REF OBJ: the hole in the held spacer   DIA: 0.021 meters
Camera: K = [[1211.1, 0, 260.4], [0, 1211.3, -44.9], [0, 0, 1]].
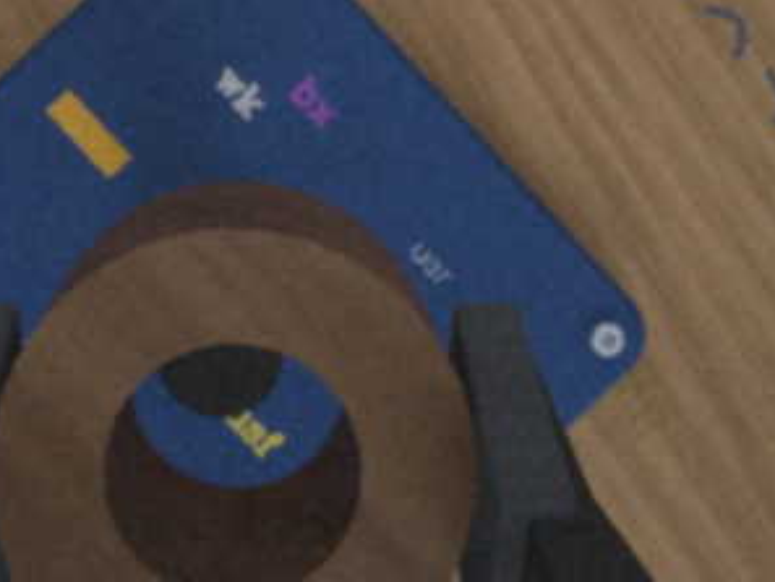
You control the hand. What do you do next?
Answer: It's lined up and straight, so guide it straight on.
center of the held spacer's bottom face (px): [237, 380]
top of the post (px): [218, 354]
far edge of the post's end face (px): [213, 418]
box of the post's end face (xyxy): [155, 290, 282, 418]
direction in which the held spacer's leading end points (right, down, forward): [0.00, -0.01, 1.00]
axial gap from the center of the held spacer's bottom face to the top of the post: 0.55 cm
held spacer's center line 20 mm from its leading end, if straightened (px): [233, 468]
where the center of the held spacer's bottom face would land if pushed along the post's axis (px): [238, 361]
